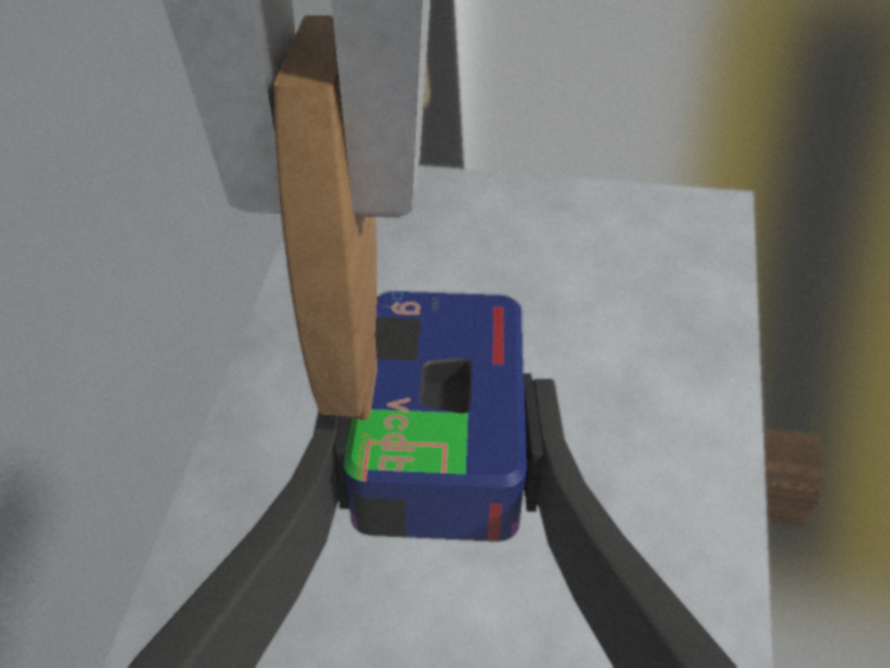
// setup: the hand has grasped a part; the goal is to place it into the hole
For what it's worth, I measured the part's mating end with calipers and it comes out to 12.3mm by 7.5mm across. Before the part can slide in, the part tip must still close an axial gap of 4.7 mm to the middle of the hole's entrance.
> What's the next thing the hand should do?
Move the part 16.0 mm to the right and 5.7 mm away from the viewer. Then guide it straight in.
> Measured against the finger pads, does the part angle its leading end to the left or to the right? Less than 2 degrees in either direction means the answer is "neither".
neither
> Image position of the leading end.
(350,392)
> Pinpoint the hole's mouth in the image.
(446,384)
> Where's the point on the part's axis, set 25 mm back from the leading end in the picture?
(338,271)
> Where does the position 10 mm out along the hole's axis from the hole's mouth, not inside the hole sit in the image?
(446,341)
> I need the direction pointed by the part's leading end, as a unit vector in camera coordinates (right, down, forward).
[0.00, 0.74, 0.68]
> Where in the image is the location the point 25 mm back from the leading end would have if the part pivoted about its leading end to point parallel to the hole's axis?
(338,271)
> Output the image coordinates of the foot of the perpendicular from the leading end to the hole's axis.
(446,364)
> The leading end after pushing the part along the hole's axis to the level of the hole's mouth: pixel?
(352,412)
